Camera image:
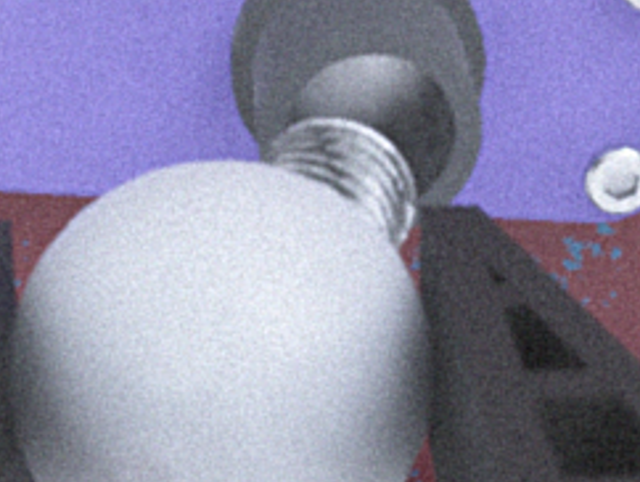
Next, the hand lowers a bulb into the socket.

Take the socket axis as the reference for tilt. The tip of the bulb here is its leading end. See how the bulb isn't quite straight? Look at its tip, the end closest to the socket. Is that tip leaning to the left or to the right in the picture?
Right

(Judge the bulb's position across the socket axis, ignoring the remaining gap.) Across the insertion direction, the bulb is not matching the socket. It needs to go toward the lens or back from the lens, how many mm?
Toward the lens, 1.7 mm.

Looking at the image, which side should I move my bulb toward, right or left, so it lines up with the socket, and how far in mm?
Right, 3.4 mm

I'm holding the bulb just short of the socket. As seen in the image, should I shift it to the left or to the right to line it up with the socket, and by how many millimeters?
To the right, 3.4 mm
